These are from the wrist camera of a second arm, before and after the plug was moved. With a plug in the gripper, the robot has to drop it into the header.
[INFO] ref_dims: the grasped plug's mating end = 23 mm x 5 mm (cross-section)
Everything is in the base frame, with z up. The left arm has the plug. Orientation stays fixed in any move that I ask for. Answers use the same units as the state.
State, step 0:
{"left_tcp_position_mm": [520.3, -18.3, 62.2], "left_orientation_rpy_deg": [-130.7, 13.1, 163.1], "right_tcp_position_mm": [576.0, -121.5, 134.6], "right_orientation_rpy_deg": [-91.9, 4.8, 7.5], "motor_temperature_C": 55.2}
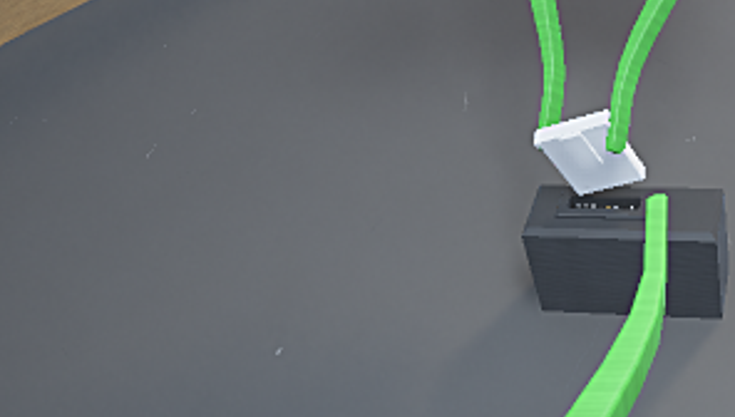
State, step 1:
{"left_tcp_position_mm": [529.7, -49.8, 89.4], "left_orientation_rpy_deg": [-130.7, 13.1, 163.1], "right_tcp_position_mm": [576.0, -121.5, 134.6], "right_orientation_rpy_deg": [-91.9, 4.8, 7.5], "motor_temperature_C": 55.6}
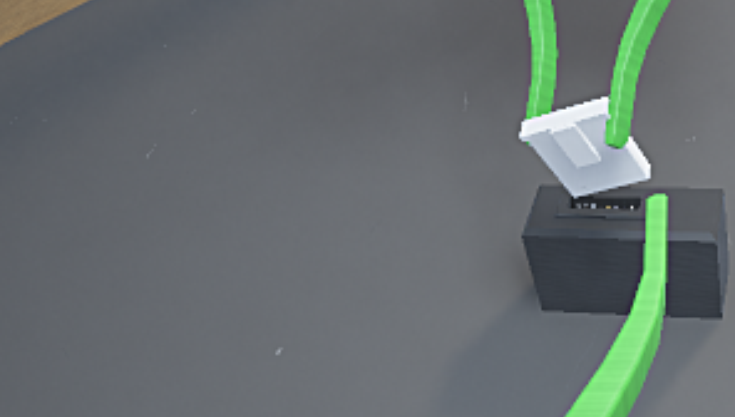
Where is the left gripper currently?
[529.7, -49.8, 89.4]
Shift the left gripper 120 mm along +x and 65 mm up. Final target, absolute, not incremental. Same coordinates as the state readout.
[649.7, -49.8, 154.4]
